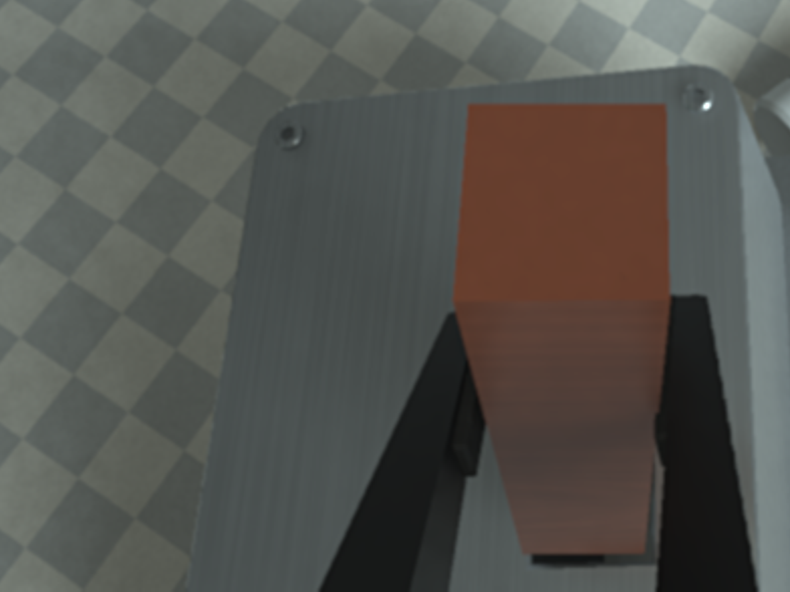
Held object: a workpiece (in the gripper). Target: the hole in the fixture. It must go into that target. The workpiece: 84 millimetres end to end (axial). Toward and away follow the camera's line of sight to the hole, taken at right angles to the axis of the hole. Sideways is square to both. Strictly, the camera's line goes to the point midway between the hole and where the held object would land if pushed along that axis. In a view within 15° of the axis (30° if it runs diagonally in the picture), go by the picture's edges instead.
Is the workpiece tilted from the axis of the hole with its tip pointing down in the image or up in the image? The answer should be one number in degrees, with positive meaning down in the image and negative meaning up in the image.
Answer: 10

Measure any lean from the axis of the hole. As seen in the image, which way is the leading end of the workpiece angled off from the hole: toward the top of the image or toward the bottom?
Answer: bottom

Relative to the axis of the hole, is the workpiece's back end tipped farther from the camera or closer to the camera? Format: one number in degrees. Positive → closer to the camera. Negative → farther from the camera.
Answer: 10

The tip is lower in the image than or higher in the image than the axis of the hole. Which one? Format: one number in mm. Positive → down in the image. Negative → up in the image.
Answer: -0.2

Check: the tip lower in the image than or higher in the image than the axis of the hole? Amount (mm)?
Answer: 0.2 mm higher
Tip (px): [584, 488]
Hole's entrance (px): [591, 494]
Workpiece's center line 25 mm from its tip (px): [580, 432]
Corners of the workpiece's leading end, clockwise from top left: [527, 426], [643, 425], [644, 553], [522, 554]
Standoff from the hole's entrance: 3.2 mm
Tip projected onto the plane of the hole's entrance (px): [591, 492]
